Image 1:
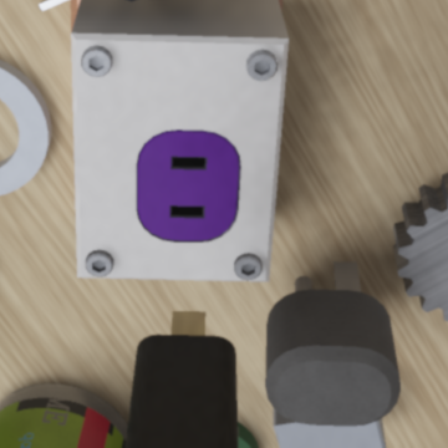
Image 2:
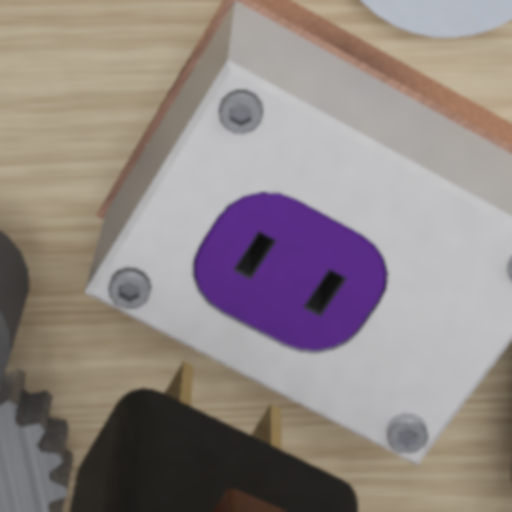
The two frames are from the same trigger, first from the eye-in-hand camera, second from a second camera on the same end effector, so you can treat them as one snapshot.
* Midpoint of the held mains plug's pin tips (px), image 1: (189, 340)
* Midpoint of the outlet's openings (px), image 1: (188, 187)
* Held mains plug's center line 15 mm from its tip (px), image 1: (186, 391)
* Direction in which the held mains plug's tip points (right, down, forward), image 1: [0.04, -0.45, 0.89]
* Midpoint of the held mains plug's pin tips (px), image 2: (220, 401)
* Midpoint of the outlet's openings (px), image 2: (289, 274)
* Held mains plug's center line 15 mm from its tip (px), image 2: (217, 470)
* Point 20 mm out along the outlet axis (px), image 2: (289, 342)
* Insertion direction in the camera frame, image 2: [0.06, -0.36, 0.93]
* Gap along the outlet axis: 43 mm
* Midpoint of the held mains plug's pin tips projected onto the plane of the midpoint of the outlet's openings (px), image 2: (234, 246)
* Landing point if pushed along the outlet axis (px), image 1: (187, 225)
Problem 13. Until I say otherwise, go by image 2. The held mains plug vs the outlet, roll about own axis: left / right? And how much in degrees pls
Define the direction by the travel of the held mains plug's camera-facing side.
1 degree left
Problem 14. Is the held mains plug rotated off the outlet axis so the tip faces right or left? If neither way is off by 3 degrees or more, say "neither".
neither
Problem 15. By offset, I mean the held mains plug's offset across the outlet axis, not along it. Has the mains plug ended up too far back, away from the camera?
No
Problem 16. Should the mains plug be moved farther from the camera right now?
Yes
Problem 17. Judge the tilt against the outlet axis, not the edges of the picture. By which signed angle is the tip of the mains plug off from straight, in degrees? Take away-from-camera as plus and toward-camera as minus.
+2°
